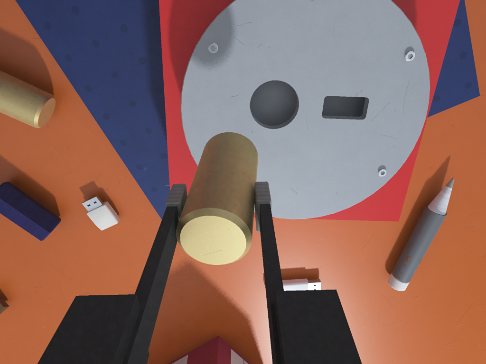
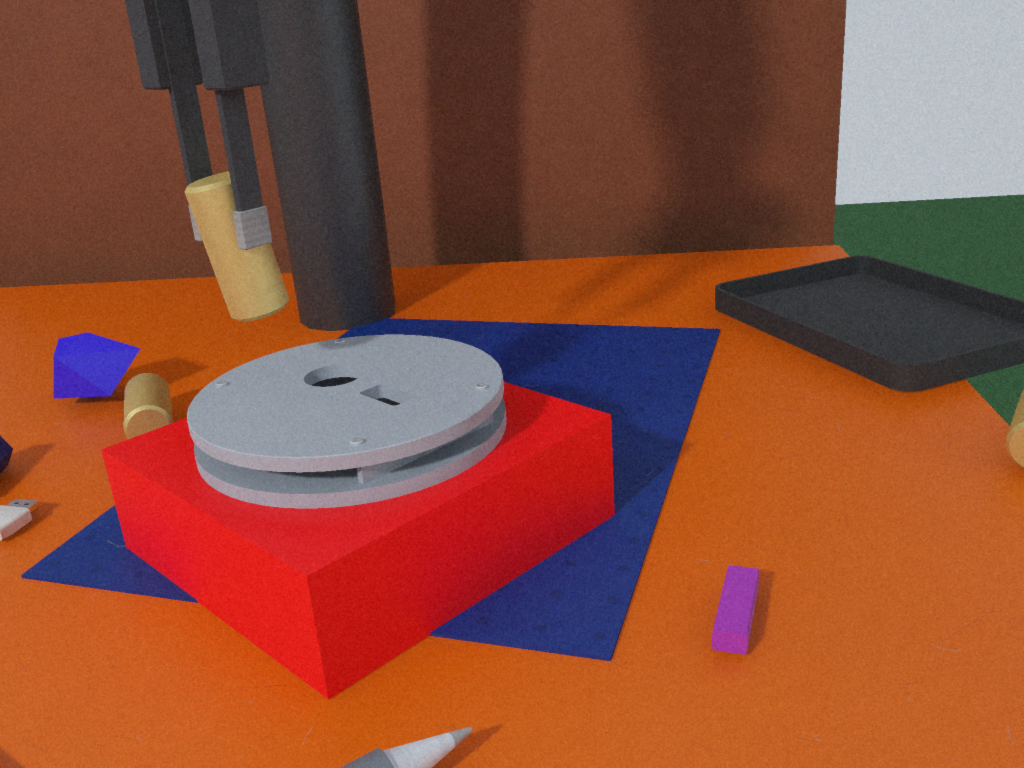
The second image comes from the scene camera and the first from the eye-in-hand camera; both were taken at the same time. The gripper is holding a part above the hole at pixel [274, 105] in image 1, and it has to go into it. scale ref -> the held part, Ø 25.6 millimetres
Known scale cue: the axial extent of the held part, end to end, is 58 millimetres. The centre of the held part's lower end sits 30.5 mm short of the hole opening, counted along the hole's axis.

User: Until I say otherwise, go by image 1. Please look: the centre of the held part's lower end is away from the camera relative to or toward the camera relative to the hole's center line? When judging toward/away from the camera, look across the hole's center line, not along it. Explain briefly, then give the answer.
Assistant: Image 1: leading end at [230, 155], hole at [274, 105]
Image 2: leading end at [261, 310], hole at [333, 375]
Let g be the gap along the axis, d the offset away from image 1's camera, and s the offset to the right in image 1
s ≈ -24.3 mm
In image 1 it looks 14.1 mm out along the axis: 0.26 g + 0.94 d + 0.24 s = 14.1
In image 2 it looks 31.8 mm out along the axis: 0.94 g - 0.24 d - 0.26 s = 31.8
Solving: g = 30.4 mm, d = 12.8 mm
Answer: away
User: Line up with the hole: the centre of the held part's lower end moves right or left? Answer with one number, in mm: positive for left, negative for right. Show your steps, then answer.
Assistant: Leading end at [230, 155], hole at [274, 105]
Gap along the axis ≈ 30.5 mm
Pushed straight in, it lands at [232, 134]
Its miss has a component of 45.5 px left
Scale that way ≈ 1.87 px/mm
Offset = 45.5 / 1.87 = 24.3 mm
Answer: -24.3
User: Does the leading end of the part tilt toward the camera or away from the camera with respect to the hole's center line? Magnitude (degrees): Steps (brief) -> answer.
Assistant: If it were straight, the part would be seen about 22° from end-on
It's seen about 30° from end-on
Its tail end leans 30 - 22 = 8° away from the camera, so its leading end points toward the camera
Answer: toward, 8°
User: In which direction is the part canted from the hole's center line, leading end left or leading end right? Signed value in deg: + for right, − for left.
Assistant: 6
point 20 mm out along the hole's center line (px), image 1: [278, 115]
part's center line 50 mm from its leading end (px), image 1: [216, 225]
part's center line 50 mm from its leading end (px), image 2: [221, 197]
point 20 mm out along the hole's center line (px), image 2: [326, 331]
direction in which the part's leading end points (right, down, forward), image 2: [0.23, 0.88, 0.41]
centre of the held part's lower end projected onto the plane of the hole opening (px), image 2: [273, 376]
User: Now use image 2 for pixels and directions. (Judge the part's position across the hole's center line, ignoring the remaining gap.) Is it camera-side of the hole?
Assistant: No.
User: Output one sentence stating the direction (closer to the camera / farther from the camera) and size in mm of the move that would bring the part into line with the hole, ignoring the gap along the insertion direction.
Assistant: Move it 10.0 mm closer to the camera.
